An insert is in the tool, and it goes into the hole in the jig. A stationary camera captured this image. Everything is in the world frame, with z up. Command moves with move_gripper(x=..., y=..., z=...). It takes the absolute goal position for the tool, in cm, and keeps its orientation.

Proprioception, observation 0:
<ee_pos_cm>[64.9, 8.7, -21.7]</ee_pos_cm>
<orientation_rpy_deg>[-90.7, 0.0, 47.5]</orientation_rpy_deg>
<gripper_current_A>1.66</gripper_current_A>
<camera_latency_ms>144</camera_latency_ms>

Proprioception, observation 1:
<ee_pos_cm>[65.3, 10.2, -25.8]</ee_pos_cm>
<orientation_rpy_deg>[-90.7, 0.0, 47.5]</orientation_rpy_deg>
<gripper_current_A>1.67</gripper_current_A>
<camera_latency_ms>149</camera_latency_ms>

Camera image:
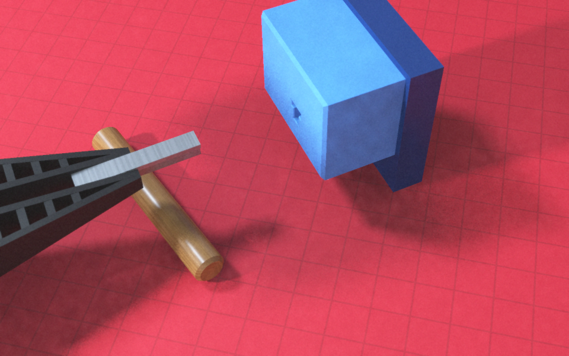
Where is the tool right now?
[65.3, 10.2, -25.8]

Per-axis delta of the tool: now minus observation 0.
[0.4, 1.5, -4.1]
